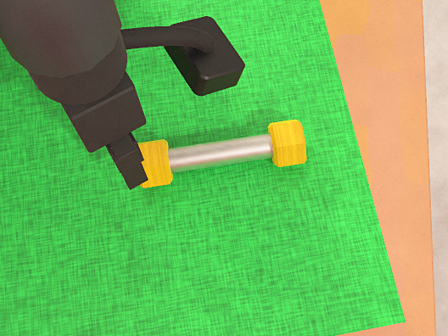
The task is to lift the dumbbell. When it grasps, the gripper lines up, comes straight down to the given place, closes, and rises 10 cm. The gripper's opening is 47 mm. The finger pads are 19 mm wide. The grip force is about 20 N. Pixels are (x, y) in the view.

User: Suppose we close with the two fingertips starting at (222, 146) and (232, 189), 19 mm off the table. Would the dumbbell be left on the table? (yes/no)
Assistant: yes
